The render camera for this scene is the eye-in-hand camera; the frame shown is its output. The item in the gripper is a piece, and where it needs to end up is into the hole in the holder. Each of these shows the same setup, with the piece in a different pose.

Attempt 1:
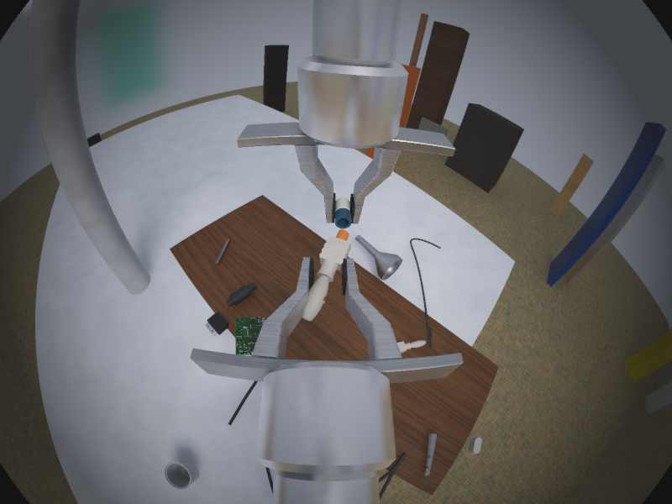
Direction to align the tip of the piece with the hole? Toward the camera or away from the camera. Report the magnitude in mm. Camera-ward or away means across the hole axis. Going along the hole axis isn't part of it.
away, 1.6 mm
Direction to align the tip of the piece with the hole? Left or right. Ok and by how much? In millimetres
left, 0.2 mm
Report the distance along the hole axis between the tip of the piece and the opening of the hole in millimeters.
11.9 mm

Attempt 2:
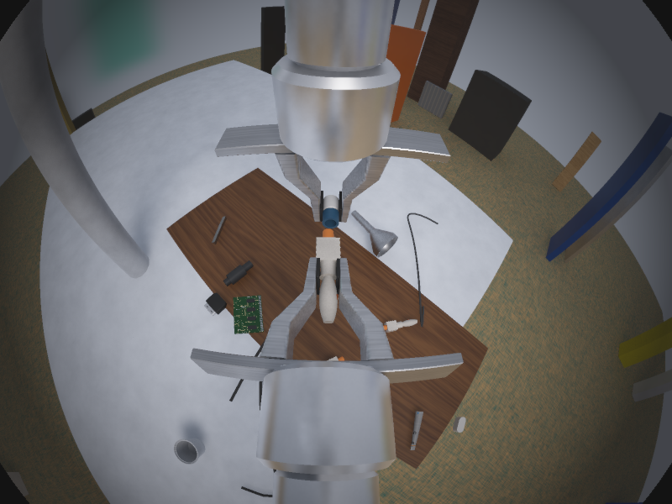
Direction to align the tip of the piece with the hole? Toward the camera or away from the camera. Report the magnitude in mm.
away, 0.1 mm
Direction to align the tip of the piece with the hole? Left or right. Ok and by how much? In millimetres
right, 1.6 mm
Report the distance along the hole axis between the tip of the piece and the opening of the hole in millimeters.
7.5 mm

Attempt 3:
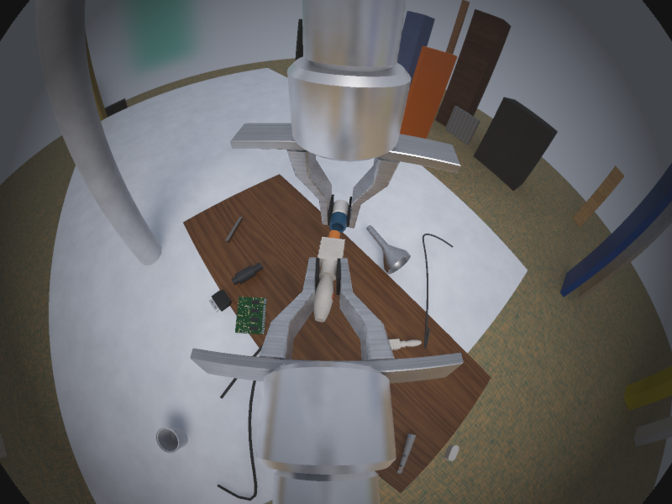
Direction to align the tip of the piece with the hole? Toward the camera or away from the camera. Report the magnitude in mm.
toward, 0.4 mm
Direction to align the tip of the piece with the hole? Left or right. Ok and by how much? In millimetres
right, 1.2 mm
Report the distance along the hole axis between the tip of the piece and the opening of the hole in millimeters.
5.7 mm

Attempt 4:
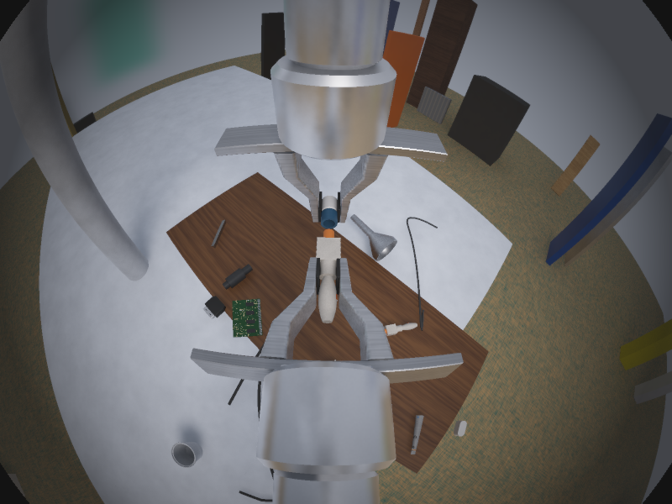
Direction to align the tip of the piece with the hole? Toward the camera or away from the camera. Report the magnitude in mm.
0.0 mm
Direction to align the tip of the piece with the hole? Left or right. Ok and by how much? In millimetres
0.0 mm
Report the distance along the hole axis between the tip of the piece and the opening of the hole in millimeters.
7.6 mm

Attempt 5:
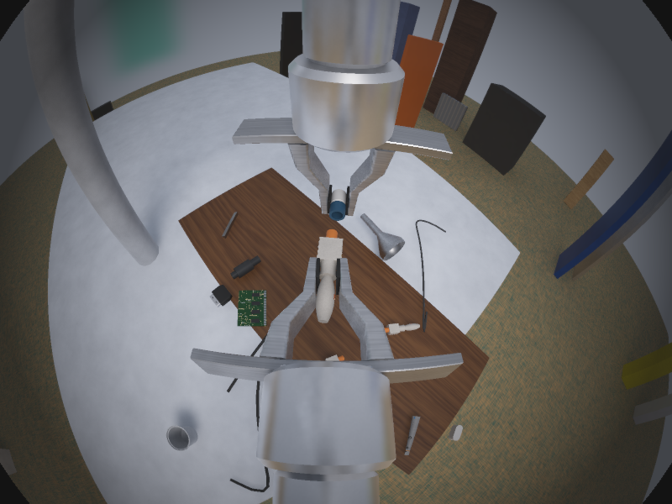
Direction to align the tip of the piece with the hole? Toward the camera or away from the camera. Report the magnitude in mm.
away, 1.2 mm
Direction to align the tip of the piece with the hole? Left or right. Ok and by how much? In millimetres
right, 2.4 mm
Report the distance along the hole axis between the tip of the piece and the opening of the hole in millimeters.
17.0 mm

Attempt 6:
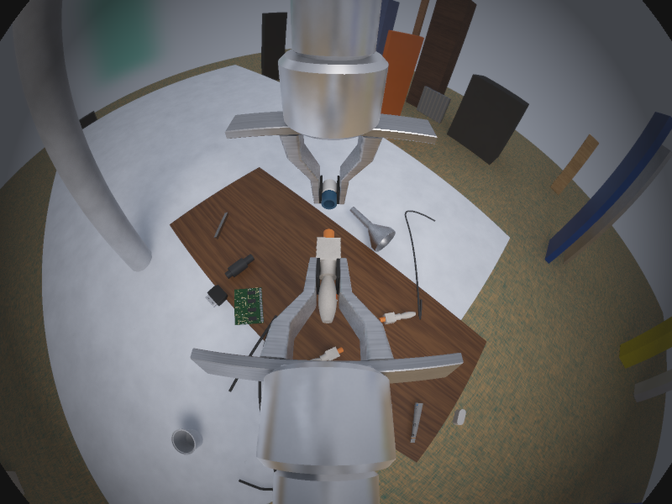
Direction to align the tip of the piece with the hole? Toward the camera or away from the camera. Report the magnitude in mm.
0.0 mm
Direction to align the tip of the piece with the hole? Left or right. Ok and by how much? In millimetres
left, 0.3 mm
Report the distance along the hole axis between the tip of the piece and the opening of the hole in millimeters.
26.7 mm

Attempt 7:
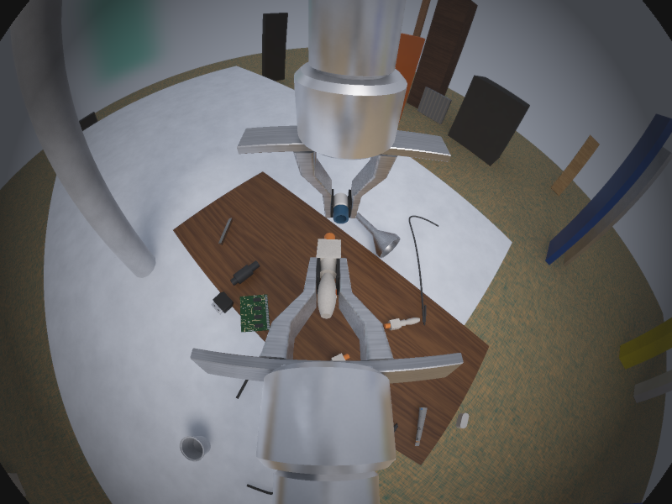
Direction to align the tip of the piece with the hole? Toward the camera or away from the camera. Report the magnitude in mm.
away, 2.3 mm
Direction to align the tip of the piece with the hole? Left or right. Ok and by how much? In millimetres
right, 8.1 mm
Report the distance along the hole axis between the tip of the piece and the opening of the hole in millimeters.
18.4 mm
